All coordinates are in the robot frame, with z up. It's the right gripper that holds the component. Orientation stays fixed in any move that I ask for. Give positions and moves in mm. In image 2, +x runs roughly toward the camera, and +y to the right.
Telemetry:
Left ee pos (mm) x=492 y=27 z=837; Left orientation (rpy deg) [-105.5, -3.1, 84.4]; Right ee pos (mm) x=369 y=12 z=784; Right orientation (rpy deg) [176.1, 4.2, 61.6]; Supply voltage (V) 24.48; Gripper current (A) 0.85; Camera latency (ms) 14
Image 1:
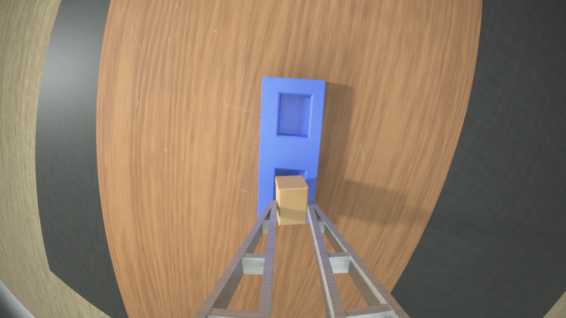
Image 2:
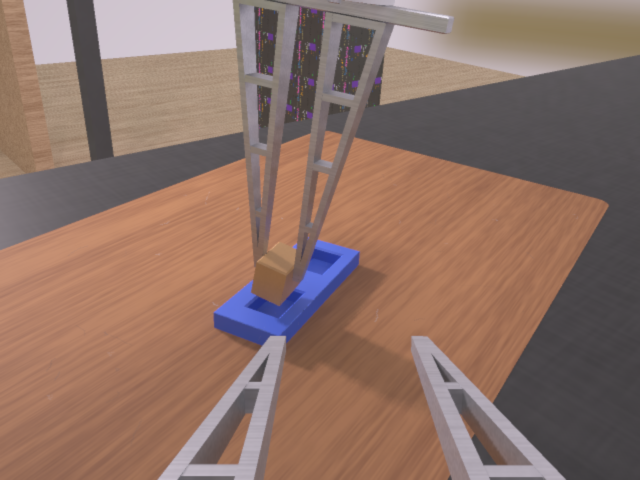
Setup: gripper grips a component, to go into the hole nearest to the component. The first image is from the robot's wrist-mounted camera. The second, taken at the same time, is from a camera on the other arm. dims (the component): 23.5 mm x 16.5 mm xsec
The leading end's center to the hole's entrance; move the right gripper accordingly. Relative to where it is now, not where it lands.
x=0 y=0 z=-6
